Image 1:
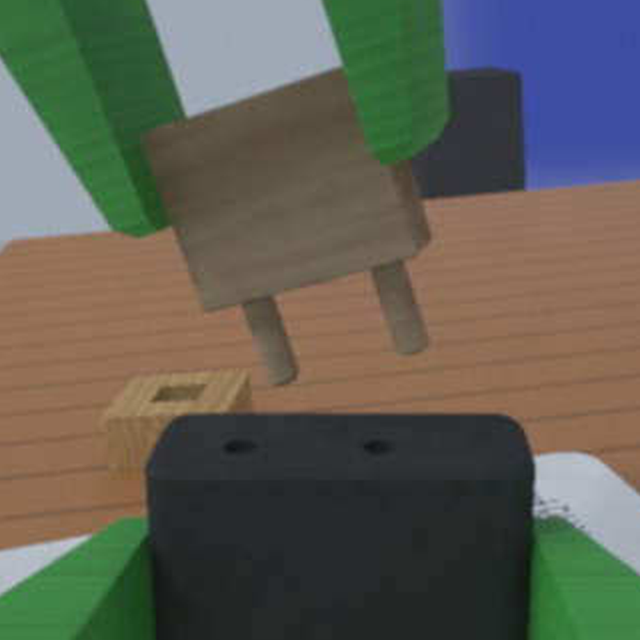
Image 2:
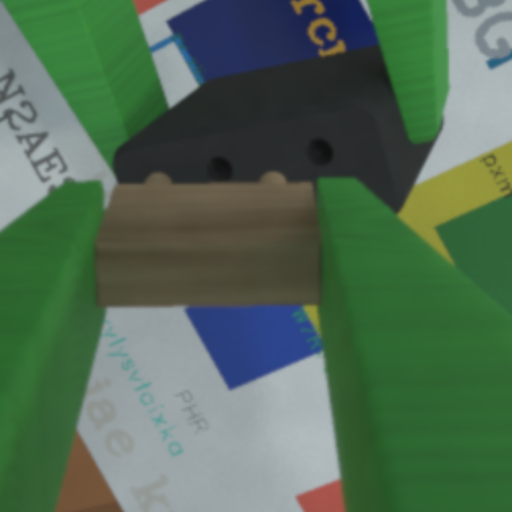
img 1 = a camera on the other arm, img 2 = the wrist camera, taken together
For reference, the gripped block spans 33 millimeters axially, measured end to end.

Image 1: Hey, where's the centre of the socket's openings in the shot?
(309, 446)
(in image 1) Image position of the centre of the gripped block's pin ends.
(348, 366)
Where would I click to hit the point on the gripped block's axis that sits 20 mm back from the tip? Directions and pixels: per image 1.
(294, 205)
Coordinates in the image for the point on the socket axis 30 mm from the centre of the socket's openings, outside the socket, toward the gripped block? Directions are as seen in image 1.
(304, 202)
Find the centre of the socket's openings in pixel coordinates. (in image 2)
(268, 161)
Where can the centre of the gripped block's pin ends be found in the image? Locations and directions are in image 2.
(215, 184)
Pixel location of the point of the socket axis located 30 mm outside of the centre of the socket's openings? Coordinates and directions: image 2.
(201, 235)
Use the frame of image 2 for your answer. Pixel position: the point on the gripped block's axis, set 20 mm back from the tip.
(211, 234)
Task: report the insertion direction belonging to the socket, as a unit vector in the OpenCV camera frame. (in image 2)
[0.29, -0.17, 0.94]
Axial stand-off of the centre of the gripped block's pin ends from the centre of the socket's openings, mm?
10.6 mm
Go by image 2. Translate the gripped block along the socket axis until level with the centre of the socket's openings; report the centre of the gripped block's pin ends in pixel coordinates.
(238, 160)
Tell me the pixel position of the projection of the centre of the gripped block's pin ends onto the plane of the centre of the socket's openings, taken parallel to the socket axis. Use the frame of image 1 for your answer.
(349, 449)
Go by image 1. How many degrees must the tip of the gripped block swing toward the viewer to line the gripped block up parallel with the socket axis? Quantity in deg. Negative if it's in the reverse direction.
-4
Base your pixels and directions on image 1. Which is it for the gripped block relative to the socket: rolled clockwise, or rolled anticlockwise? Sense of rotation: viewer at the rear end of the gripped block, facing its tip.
Clockwise
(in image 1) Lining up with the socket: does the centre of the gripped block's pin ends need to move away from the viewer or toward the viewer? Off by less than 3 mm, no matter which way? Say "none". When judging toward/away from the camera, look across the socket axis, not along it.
none
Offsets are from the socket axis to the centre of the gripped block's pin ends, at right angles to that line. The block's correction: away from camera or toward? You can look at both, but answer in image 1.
Away from the camera.
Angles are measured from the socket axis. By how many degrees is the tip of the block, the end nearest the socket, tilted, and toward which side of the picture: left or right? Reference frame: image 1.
18° to the right
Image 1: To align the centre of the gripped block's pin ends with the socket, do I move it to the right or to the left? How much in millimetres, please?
4.8 mm left
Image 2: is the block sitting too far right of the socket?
no
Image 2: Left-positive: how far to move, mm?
-5.0 mm
